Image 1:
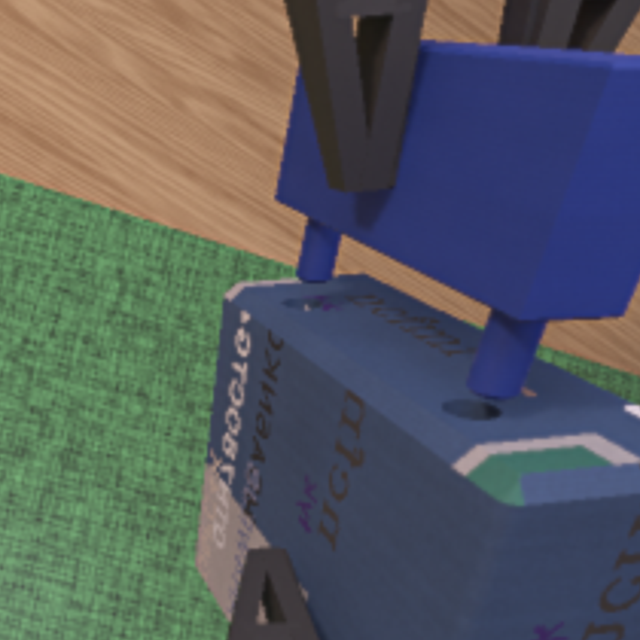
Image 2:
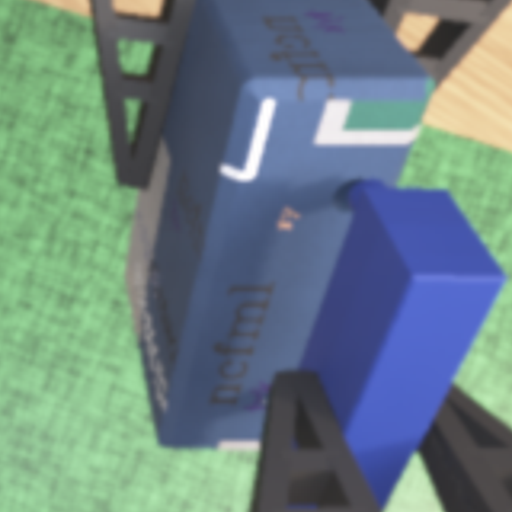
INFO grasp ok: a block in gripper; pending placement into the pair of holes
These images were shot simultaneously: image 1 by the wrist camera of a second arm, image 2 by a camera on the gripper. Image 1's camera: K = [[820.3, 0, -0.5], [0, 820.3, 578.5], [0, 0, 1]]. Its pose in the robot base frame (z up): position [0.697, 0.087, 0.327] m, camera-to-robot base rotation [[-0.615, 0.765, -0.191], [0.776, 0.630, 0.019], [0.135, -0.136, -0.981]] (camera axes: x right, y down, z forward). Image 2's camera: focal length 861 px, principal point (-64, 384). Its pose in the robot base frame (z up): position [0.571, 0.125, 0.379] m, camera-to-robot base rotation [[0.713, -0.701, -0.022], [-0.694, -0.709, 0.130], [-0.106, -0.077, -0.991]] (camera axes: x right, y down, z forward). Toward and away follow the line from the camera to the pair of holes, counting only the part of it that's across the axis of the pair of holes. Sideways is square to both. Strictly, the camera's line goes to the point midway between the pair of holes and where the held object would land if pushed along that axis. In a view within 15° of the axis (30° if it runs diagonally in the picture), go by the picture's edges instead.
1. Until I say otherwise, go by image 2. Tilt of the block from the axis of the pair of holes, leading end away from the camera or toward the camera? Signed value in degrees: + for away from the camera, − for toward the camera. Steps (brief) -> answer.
If it were straight, the block would be seen about 44° from end-on
It's seen about 42° from end-on
Its rear end leans 44 - 42 = 2° toward the camera, so its leading end points away from the camera
So: +2
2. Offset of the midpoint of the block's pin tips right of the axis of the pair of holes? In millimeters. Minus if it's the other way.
+1.4
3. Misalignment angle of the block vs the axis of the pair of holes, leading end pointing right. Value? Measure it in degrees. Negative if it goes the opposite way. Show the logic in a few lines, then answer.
Leading end at (323, 310)
30 mm back along its center line: (378, 444)
If it were straight, that would be at (384, 449)
The difference has a component of 4.5 px left
At about 7.93 px/mm, that's 4.5 / 7.93 = 0.6 mm
Its rear end leans asin(0.6 / 30) = 1° that way, so its leading end points right
So: +1
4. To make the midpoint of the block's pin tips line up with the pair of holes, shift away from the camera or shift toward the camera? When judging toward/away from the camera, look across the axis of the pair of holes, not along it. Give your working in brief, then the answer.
Image 2: leading end at (323, 310), pair of holes at (312, 308)
Image 1: leading end at (387, 326), pair of holes at (373, 347)
Let g be the gap along the axis, d the offset away from image 2's camera, and s the offset to the right in image 2
s ≈ 1.4 mm
In image 2 it looks 1.0 mm out along the axis: 0.69 g + 0.72 d = 1.0
In image 1 it looks 1.1 mm across the axis (right is positive): -0.89 d - 0.45 s = 1.1
Solving: g = 3.5 mm, d = -1.9 mm
So: away
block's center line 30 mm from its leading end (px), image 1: (463, 50)
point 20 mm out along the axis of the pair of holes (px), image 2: (348, 392)
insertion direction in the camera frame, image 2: [0.04, -0.70, 0.71]
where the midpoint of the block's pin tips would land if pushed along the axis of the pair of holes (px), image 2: (317, 296)
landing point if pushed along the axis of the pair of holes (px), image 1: (381, 353)
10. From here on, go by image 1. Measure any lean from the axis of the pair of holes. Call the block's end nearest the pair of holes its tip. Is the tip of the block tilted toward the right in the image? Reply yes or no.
no
